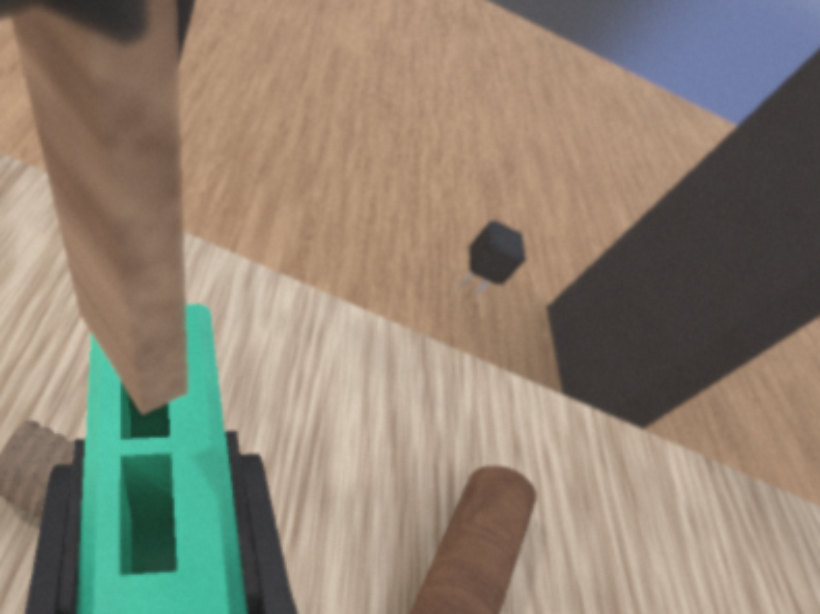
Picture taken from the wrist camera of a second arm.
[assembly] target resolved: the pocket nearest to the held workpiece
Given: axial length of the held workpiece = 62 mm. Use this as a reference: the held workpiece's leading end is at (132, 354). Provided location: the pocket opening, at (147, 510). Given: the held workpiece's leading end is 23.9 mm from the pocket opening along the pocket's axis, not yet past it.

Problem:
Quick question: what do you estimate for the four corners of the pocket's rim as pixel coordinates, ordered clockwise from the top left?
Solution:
(120, 455), (171, 452), (177, 571), (119, 575)

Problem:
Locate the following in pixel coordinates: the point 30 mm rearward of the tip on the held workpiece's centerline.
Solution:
(95, 99)

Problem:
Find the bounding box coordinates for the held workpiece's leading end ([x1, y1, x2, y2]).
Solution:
[80, 300, 188, 416]

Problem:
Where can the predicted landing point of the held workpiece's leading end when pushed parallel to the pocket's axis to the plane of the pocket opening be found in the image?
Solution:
(145, 466)

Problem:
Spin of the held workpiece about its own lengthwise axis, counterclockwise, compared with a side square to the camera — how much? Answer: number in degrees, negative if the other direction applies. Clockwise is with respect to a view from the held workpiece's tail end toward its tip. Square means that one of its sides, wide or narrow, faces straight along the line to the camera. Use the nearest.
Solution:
20

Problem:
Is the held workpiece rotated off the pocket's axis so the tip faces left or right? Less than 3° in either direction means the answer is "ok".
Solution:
ok

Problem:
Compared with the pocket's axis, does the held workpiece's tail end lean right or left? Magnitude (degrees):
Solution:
Left, 1°

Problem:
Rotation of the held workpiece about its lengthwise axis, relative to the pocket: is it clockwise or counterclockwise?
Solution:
Counterclockwise

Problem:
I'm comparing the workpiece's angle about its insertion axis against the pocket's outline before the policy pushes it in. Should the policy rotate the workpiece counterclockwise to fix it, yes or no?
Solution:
No.

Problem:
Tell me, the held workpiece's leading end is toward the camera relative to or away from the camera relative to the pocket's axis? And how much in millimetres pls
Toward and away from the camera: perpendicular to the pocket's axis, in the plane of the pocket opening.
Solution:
Away, 7.1 mm

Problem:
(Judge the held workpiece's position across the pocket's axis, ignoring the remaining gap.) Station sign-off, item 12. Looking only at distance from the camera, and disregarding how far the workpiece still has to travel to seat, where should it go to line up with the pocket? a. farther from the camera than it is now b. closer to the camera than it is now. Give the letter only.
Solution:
b

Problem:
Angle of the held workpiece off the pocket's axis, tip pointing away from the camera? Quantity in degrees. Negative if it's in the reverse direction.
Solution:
3

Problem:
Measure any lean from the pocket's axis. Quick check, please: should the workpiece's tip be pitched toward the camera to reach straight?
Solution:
Yes
